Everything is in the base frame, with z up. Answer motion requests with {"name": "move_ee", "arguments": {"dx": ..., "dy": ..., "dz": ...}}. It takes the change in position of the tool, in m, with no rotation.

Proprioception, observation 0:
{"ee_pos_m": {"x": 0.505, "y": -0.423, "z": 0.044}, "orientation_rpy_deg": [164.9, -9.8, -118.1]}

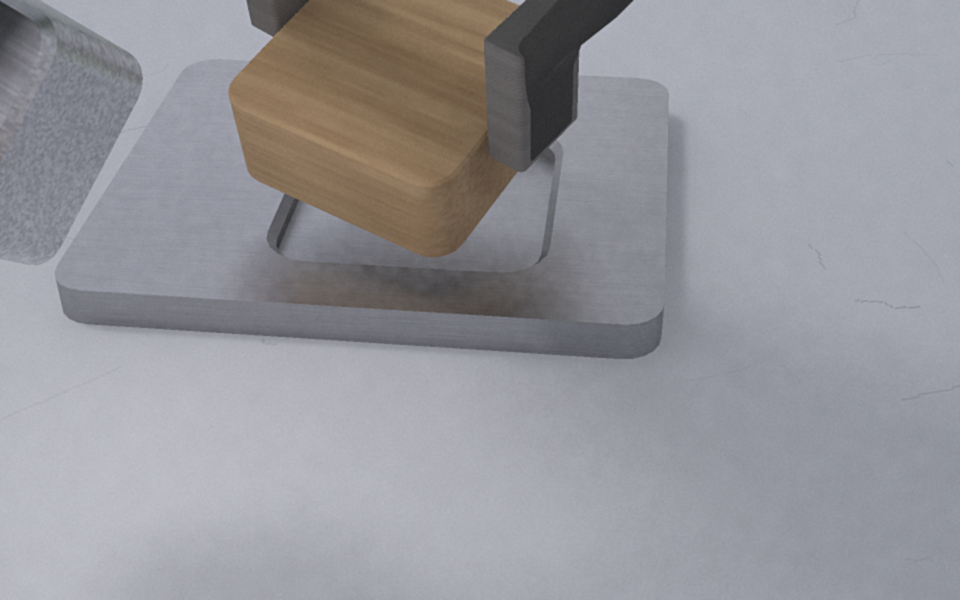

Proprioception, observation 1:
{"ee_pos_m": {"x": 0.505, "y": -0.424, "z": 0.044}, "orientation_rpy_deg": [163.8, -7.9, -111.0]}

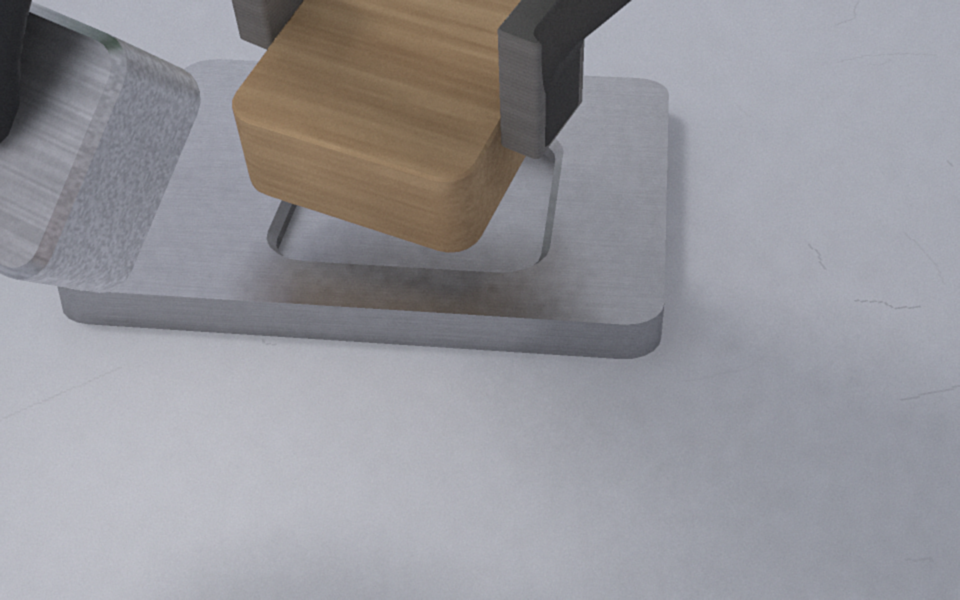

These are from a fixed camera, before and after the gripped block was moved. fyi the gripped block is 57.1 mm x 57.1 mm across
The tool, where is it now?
{"x": 0.505, "y": -0.424, "z": 0.044}

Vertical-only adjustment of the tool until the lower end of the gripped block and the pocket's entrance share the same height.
{"name": "move_ee", "arguments": {"dx": 0.000, "dy": 0.000, "dz": -0.016}}
